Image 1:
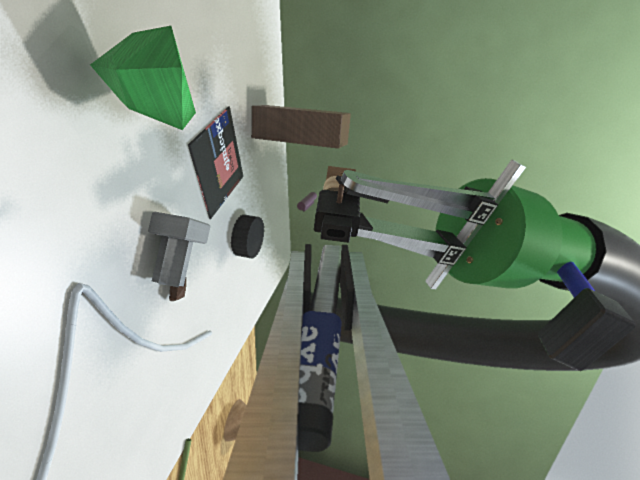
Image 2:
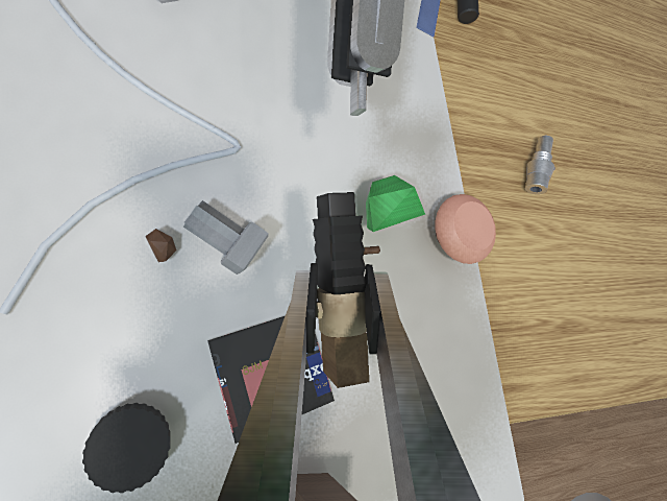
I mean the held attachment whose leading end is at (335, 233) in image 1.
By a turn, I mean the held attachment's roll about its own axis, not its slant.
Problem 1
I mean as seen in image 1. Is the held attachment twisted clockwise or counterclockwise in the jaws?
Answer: Counterclockwise
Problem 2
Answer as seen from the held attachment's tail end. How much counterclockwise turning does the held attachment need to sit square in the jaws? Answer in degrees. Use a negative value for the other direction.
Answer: 17
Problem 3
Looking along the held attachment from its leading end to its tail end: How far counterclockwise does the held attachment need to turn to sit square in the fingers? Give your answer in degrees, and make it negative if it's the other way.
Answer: -17
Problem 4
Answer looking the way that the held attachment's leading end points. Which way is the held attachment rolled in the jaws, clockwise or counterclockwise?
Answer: Clockwise
